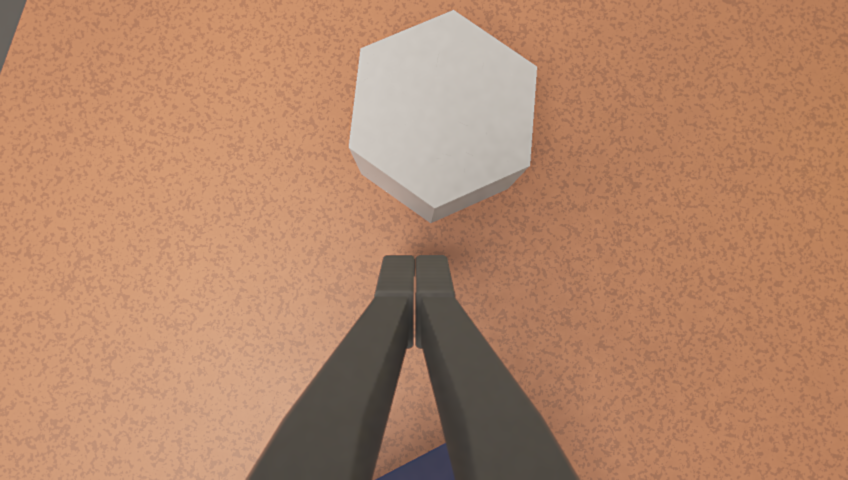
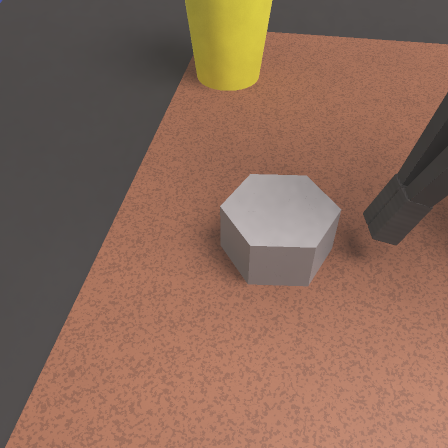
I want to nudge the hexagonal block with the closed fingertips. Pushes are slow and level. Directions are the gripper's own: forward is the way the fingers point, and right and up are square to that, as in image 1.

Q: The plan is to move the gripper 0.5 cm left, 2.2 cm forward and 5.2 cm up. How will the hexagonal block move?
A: It slides, and turns clockwise by about 20° (seen from above).

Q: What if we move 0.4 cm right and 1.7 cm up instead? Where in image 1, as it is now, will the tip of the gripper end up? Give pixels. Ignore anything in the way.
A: (428, 229)

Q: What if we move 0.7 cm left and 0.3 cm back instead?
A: (394, 281)

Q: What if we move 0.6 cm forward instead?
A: (415, 272)

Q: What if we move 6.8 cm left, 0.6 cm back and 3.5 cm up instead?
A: (175, 169)

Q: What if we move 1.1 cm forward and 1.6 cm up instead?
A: (415, 223)
